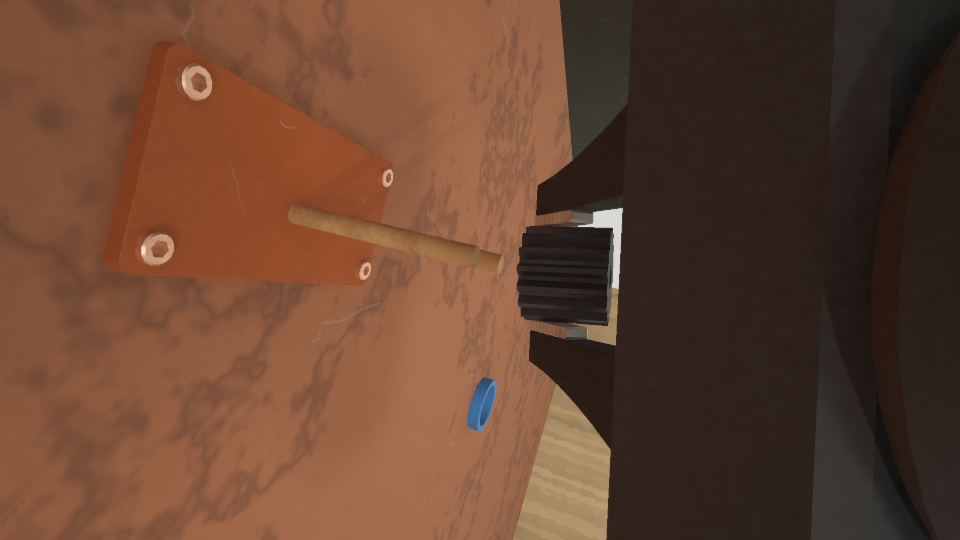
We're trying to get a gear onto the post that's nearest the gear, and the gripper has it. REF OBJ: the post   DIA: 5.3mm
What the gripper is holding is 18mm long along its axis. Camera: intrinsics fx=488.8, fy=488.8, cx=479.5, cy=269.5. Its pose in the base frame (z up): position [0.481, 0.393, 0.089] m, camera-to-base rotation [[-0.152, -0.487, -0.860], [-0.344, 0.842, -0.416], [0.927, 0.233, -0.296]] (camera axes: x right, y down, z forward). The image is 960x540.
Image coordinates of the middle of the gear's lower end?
[527, 272]
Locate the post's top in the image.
[475, 257]
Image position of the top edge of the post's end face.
[478, 246]
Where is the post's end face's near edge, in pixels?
[472, 256]
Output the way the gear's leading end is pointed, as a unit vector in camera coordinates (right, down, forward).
[-0.95, -0.05, 0.31]
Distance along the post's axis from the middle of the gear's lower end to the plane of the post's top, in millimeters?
12.5 mm
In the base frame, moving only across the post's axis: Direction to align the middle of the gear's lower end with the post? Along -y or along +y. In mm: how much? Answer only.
-y, 0.5 mm
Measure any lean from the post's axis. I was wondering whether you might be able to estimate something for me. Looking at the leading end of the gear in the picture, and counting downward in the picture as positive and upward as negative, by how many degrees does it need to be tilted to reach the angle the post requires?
-10.8°
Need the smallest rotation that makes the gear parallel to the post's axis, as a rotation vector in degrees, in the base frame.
[-9, -6, 0]
